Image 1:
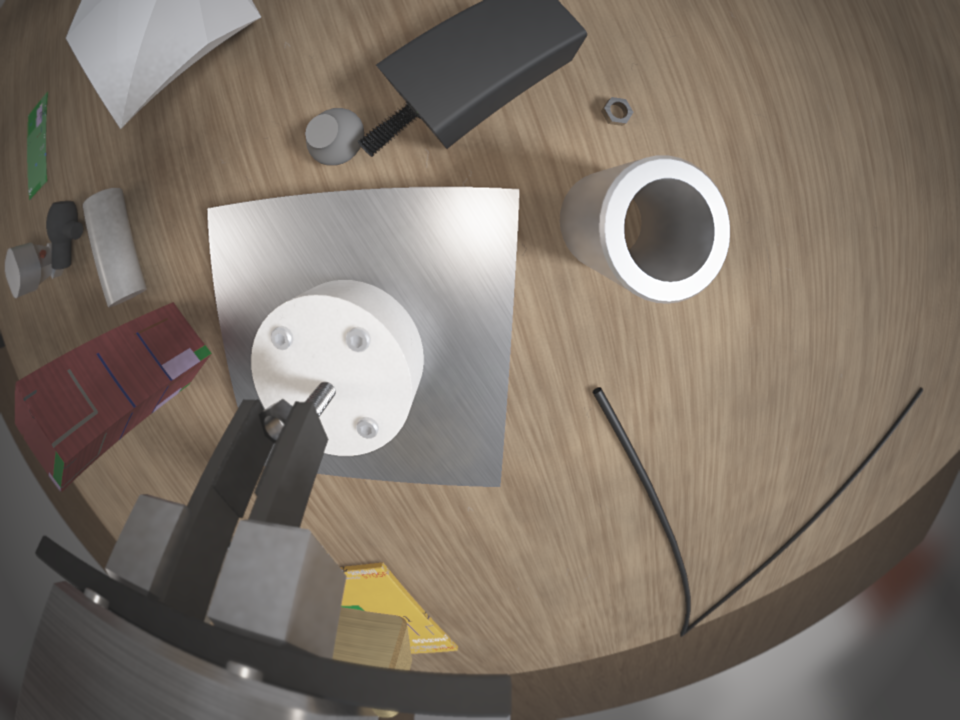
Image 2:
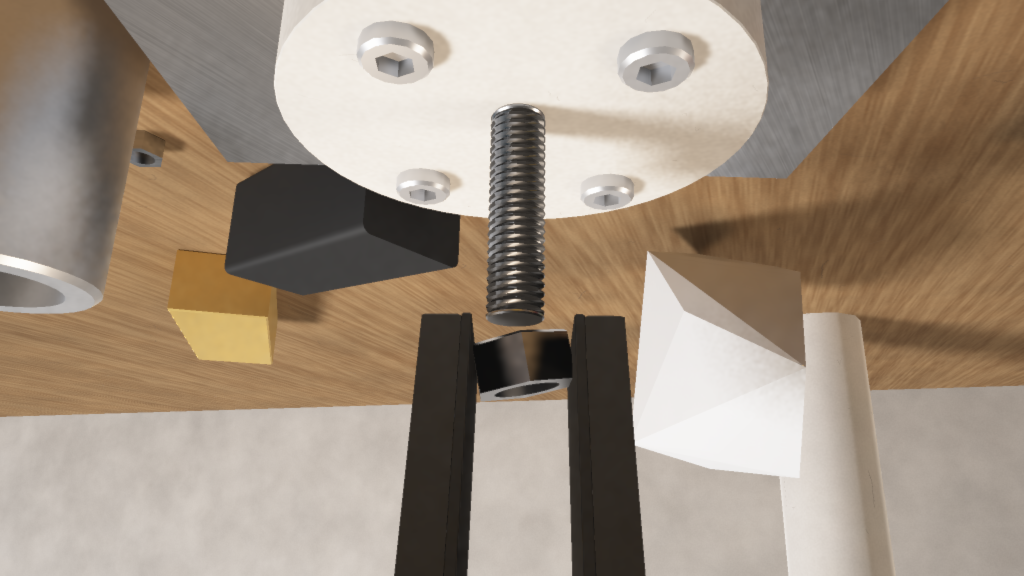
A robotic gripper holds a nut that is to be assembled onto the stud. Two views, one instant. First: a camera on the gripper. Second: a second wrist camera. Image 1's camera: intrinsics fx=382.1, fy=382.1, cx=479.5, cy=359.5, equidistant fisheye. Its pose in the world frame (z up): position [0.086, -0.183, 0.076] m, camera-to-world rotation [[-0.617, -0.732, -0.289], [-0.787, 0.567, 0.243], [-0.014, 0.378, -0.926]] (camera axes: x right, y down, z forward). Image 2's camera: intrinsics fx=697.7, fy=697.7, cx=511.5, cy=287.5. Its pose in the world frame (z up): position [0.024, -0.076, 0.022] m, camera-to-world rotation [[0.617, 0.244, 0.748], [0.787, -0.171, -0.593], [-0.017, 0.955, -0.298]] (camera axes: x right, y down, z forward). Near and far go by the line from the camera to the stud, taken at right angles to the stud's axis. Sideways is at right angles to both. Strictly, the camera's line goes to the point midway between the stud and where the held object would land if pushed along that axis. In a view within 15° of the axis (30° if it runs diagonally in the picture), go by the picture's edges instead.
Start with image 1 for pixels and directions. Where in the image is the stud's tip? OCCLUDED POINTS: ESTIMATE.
(295, 430)
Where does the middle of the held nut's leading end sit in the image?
(288, 418)
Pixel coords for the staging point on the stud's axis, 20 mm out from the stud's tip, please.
(258, 481)
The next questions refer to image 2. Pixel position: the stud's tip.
(515, 319)
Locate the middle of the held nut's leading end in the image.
(518, 341)
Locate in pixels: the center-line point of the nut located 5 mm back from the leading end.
(526, 389)
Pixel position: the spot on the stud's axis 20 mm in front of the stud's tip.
(511, 535)
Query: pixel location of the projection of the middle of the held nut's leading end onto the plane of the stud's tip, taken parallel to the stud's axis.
(518, 330)
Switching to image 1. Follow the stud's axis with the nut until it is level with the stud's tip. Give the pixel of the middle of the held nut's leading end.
(290, 415)
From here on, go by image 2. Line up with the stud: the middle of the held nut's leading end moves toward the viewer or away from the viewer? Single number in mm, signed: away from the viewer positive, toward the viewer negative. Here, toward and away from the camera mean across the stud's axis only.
-4.3
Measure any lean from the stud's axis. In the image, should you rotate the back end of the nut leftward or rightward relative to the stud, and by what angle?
Leftward, 11°
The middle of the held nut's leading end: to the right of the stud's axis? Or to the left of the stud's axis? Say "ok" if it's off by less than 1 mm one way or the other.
ok
